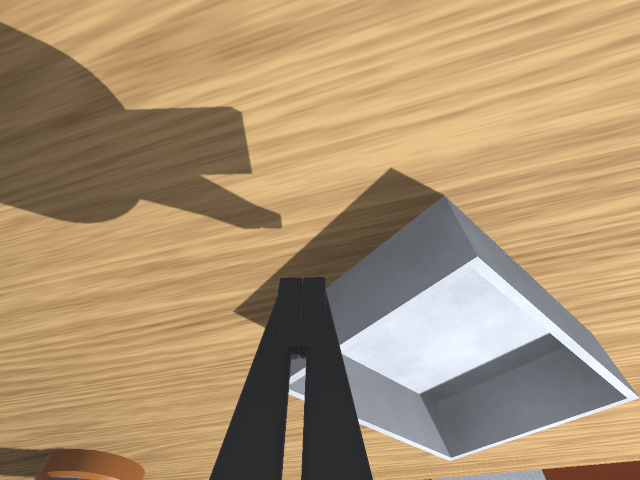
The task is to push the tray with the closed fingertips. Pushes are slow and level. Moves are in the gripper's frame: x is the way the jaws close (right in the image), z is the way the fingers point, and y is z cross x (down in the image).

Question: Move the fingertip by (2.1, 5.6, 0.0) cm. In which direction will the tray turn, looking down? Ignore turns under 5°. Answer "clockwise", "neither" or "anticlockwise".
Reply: anticlockwise

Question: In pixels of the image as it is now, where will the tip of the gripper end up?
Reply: (354, 363)

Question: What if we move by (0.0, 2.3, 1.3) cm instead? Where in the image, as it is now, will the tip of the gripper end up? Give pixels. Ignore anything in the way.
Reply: (307, 298)

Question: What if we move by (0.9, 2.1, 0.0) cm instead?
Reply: (327, 318)

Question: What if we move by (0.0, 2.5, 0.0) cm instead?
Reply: (306, 324)
